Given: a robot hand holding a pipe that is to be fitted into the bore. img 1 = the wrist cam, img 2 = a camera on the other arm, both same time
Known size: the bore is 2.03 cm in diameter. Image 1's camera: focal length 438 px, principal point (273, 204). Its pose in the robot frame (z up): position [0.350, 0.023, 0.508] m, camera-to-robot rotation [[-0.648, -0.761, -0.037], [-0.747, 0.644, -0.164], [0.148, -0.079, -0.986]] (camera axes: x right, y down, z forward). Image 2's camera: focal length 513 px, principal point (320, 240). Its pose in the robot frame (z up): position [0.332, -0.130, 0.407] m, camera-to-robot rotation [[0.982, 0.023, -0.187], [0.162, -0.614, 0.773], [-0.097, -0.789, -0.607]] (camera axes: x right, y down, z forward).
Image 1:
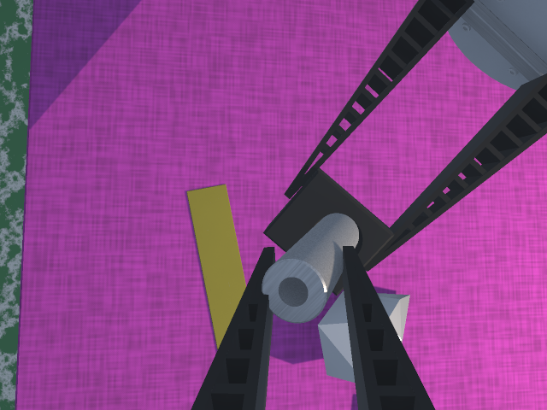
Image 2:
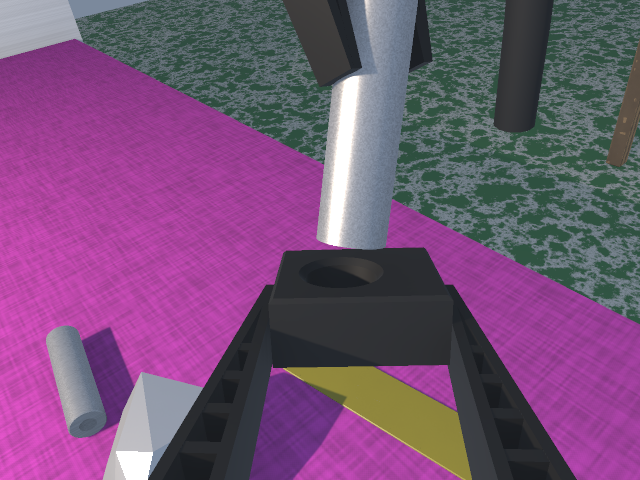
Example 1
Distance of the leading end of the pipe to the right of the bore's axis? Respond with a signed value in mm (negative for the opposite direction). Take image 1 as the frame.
0.1
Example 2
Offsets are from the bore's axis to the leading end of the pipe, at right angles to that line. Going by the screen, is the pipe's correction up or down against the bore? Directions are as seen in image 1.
The correction is down on the screen.
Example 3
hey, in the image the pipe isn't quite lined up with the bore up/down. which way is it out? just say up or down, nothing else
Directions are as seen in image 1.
up
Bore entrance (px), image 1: (336, 239)
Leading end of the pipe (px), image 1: (337, 234)
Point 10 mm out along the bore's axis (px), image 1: (336, 244)
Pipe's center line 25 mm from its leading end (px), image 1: (326, 248)
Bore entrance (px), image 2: (340, 271)
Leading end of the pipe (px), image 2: (351, 241)
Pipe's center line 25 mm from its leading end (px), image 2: (362, 148)
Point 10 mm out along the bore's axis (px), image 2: (340, 237)
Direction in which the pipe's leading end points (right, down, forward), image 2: [-0.11, 0.98, 0.18]
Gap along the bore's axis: 10.0 mm
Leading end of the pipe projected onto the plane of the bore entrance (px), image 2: (351, 276)
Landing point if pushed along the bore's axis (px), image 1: (336, 229)
